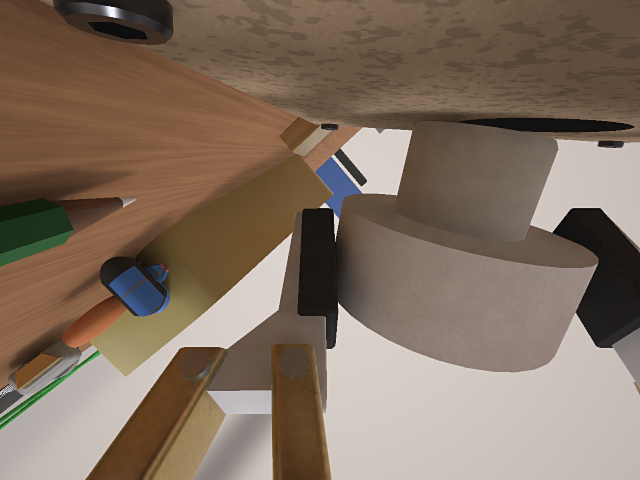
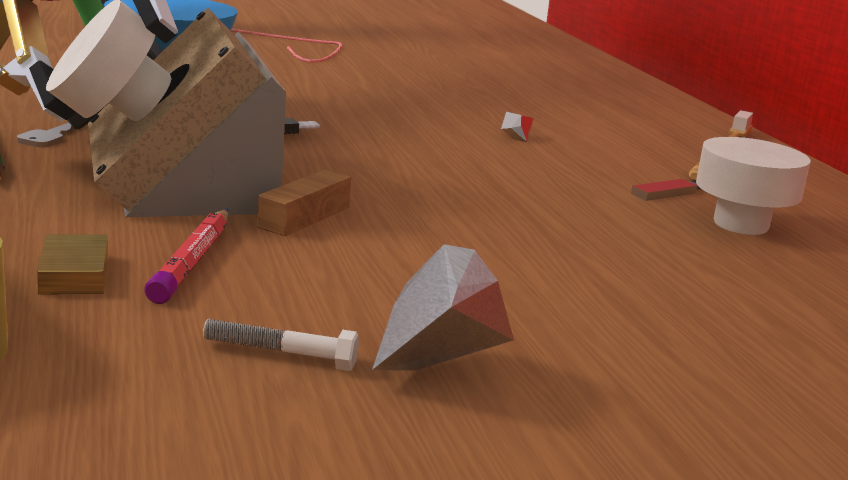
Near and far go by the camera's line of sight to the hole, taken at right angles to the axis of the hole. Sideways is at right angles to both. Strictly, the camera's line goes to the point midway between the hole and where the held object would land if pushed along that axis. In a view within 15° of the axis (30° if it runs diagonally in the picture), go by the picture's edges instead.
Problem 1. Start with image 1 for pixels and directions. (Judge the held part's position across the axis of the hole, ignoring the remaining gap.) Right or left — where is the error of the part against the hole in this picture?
Left
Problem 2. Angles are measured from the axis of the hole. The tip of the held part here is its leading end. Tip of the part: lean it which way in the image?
Left
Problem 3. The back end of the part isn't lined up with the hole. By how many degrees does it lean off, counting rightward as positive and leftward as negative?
-5°
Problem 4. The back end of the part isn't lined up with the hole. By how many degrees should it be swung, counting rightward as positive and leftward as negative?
+5°
